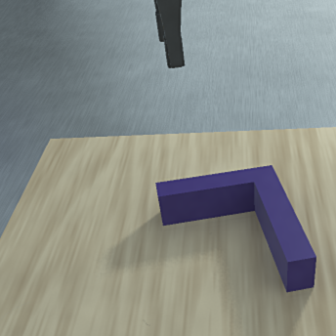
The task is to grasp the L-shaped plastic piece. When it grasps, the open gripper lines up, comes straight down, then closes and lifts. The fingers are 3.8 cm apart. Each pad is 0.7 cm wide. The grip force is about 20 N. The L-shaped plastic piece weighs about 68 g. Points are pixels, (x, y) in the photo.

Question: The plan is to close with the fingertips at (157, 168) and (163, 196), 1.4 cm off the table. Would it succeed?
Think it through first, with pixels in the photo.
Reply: Way in: a finger hits the L-shaped plastic piece at (167, 187).
Answer: No
